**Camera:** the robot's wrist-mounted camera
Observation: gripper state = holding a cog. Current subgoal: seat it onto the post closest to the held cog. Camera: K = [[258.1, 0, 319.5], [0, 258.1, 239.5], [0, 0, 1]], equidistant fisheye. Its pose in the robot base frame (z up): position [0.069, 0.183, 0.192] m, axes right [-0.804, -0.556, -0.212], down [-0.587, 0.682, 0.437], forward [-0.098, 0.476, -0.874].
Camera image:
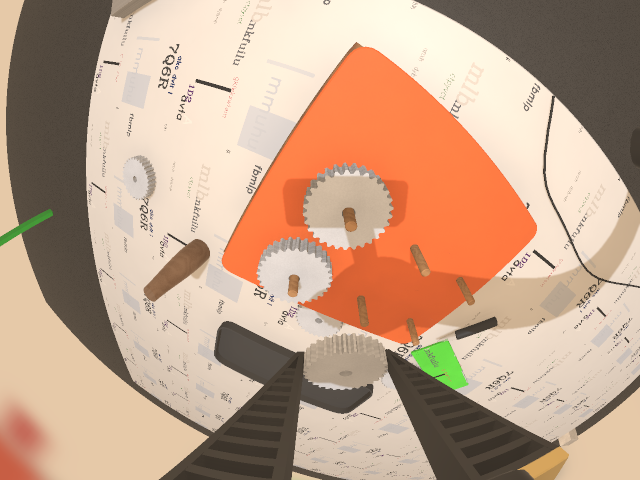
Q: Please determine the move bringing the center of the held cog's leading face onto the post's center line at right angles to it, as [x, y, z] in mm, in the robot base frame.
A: [-16.0, -3.9, -4.2]
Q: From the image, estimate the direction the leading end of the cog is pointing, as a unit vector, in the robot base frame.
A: [0.23, 0.03, -0.97]
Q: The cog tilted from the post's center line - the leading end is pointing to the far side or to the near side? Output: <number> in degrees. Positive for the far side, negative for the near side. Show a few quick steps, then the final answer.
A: Leading end at [344, 356]
10 mm back along its center line: [345, 370]
If it were straight, that would be at [345, 371]
The difference has a component of 0.3 px to the near side
At about 0.73 px/mm, that's 0.3 / 0.73 = 0.4 mm
Its back end leans asin(0.4 / 10) = 2° that way, so its leading end points to the far side
Final answer: +2
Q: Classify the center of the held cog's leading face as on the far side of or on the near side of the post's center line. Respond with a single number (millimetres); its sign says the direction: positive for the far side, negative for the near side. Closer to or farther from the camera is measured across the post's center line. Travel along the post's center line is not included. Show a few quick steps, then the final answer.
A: Leading end at [344, 356], post at [364, 324]
Gap along the axis ≈ 27.8 mm
Pushed straight on, it lands at [342, 320]
Its miss has a component of 7.2 px to the near side
Scale that way ≈ 0.86 px/mm
Offset = 7.2 / 0.86 = 8.4 mm
Final answer: -8.4
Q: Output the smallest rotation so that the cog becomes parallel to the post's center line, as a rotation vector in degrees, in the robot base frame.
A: [-1, -1, 0]
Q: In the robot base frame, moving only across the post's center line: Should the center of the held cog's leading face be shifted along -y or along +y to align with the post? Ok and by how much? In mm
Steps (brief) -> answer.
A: Move right ≈ 14.8 mm, along [-0.71, -0.68, -0.19]
Move to the far side ≈ 8.4 mm, along [-0.66, 0.73, -0.17]
y: 14.8 × -0.68 + 8.4 × 0.73 = -3.9 mm
Final answer: -y, 3.9 mm
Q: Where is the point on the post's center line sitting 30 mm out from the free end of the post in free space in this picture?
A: [370, 362]
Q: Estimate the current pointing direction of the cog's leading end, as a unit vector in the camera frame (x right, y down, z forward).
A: [0.00, -0.54, 0.84]
